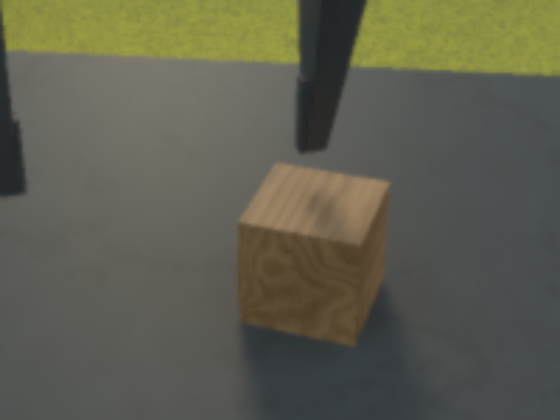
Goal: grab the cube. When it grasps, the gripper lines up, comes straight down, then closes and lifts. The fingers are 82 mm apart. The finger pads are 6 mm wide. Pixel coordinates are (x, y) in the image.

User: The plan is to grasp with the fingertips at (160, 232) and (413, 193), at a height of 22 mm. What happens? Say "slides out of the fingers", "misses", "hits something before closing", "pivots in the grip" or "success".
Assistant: slides out of the fingers
